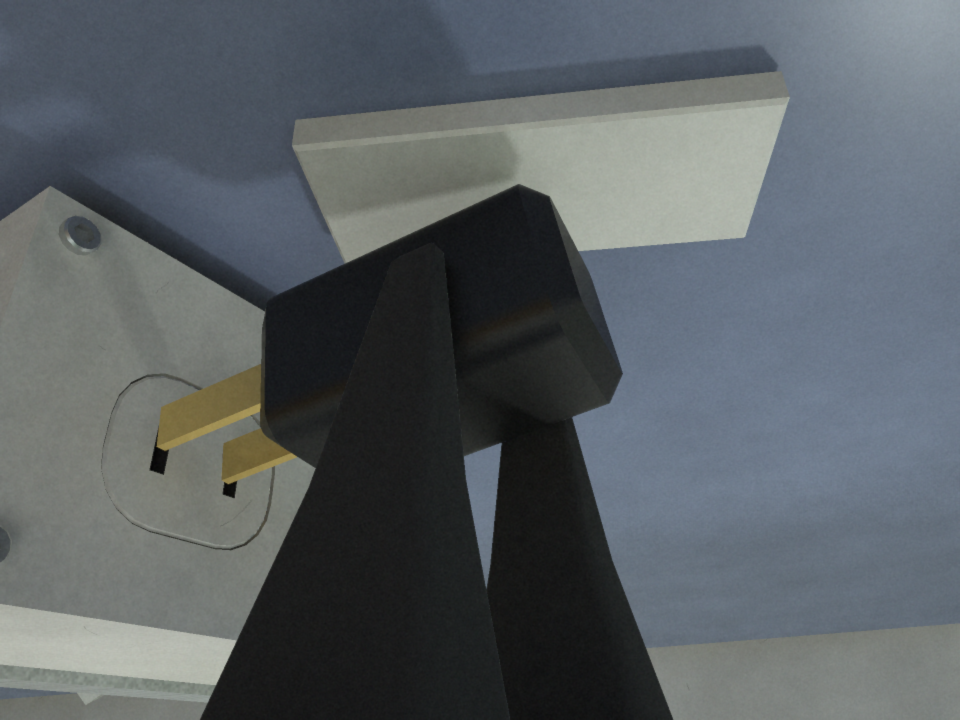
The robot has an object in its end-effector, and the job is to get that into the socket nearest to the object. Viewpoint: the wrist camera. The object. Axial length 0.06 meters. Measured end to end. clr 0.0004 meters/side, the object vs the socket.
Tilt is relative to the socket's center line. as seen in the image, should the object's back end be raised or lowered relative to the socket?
it should be lowered.
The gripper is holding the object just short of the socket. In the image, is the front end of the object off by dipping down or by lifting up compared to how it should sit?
down
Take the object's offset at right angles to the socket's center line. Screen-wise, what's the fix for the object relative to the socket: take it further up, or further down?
Take it further down on the screen.
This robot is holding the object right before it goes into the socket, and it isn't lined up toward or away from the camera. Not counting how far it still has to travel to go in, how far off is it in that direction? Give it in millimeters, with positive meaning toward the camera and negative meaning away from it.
+3.4 mm
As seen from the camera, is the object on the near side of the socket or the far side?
near
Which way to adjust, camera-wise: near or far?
Far.
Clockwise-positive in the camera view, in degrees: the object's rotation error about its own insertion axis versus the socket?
2°
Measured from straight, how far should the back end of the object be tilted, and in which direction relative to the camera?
14°, toward the camera
